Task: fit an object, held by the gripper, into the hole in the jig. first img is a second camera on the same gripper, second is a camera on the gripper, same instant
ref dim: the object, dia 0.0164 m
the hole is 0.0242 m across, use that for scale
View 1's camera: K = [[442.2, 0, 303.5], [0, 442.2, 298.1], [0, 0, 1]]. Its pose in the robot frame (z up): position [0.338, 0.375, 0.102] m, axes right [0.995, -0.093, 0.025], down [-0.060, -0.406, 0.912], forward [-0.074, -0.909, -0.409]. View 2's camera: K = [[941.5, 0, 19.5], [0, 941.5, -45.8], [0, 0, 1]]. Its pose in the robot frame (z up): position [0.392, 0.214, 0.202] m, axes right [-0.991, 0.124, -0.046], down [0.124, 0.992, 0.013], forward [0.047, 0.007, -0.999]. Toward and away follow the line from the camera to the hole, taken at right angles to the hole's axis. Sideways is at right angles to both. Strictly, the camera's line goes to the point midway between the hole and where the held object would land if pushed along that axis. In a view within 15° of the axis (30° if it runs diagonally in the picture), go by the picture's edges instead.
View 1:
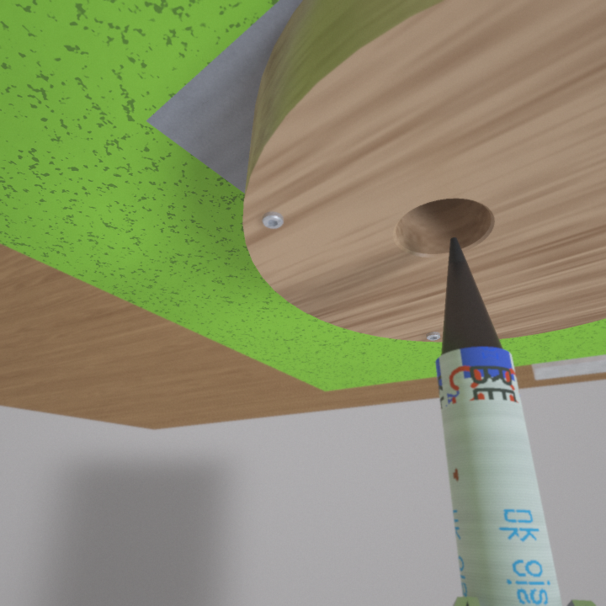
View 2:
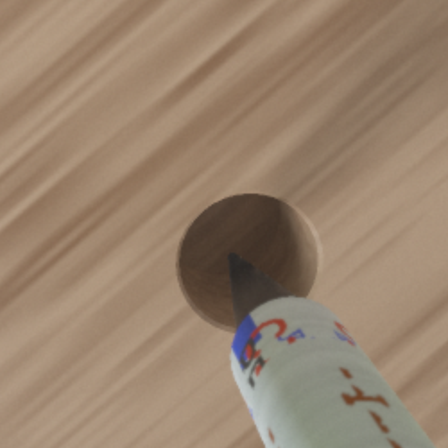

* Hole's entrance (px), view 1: (442, 230)
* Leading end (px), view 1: (453, 239)
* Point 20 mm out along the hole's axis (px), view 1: (452, 298)
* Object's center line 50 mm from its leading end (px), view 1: (484, 433)
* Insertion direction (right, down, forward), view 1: [0.03, -0.88, 0.47]
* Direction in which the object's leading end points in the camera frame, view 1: [0.03, -0.88, 0.47]
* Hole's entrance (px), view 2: (249, 263)
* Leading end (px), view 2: (232, 257)
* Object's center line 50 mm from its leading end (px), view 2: (331, 424)
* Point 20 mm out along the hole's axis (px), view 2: (283, 316)
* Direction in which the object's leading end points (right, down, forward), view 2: [-0.01, -0.08, 1.00]
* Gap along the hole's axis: 1.3 mm
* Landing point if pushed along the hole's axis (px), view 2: (230, 254)
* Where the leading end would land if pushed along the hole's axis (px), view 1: (452, 235)

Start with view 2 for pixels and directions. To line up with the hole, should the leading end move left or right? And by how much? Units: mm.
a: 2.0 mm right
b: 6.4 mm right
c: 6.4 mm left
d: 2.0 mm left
a

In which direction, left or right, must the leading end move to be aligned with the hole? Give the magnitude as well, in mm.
Right, 2.0 mm

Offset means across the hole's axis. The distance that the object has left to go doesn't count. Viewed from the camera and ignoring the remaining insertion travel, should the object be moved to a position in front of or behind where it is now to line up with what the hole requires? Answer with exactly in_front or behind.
behind

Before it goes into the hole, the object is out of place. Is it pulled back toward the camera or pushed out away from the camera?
Pulled back
